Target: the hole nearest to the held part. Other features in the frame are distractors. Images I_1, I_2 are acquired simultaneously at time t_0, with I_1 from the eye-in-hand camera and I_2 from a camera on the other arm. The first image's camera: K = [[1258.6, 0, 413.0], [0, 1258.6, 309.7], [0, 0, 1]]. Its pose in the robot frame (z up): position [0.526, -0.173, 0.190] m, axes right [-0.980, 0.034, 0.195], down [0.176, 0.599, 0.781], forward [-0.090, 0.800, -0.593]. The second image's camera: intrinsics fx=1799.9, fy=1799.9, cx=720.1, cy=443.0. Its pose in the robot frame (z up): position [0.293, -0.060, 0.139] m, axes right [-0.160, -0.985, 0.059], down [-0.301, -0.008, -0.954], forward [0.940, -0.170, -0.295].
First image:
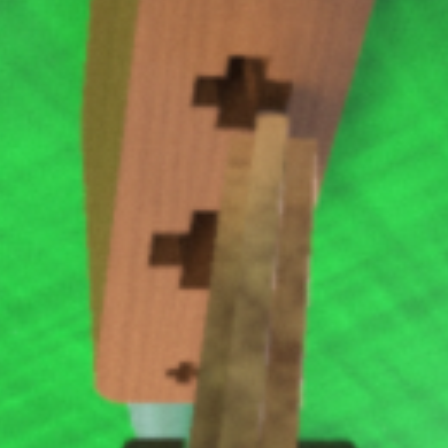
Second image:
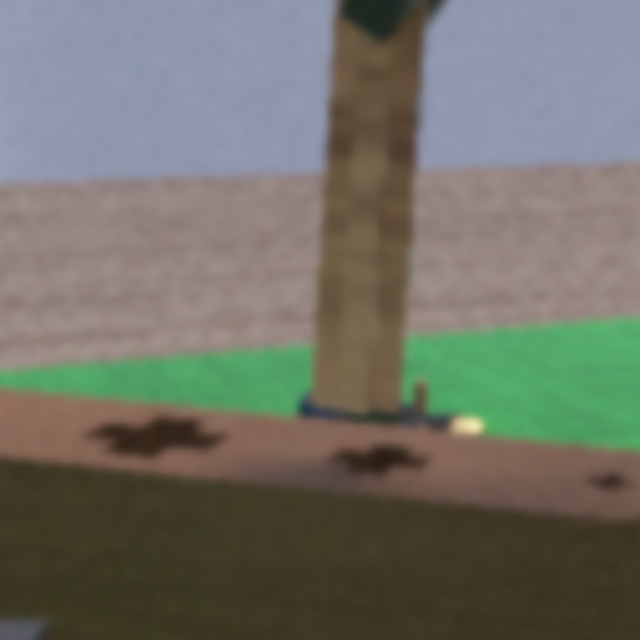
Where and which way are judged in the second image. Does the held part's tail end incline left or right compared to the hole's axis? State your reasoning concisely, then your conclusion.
Tip at [356, 408]
30 mm back along its center line: [370, 179]
If it were straight, that would be at [356, 181]
The difference has a component of 14.5 px right
At about 7.92 px/mm, that's 14.5 / 7.92 = 1.8 mm
Its tail end leans asin(1.8 / 30) = 3° that way, so its tip points left
So: right

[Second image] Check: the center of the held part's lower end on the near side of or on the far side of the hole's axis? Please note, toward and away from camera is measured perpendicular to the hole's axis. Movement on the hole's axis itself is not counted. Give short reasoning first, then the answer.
The second image: tip at [356, 408], hole at [379, 458]
The first image: tip at [274, 148], hole at [242, 94]
Let g be the gap along the axis, d the offset away from the second image's camera, and s the offset to the right in the second image
s ≈ -3.1 mm
In the second image it looks 6.7 mm out along the axis: 0.95 g + 0.31 d = 6.7
In the first image it looks 2.9 mm across the axis (right is positive): -1.0 d - 0.04 s = 2.9
Solving: g = 8.0 mm, d = -2.8 mm
So: near side

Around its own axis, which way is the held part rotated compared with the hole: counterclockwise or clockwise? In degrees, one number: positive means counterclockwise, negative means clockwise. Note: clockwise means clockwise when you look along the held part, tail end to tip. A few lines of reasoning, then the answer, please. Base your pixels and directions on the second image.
Across its tip, its midline runs from [312, 404] to [400, 411]
Matched to the hole, that would run from [314, 404] to [398, 412]
So it's rolled about 12° counterclockwise
So: 12

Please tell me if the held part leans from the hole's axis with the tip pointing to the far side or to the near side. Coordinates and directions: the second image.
near side
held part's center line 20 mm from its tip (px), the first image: [262, 260]
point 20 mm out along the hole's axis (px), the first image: [261, 203]
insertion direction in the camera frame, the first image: [-0.20, -0.78, 0.59]
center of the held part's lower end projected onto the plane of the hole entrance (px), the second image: [356, 465]
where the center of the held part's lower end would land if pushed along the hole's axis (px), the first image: [266, 107]

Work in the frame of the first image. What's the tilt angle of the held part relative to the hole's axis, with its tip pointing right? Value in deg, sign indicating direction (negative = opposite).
11

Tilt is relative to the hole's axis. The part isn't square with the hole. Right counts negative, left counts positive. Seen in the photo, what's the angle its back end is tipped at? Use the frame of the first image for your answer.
11°
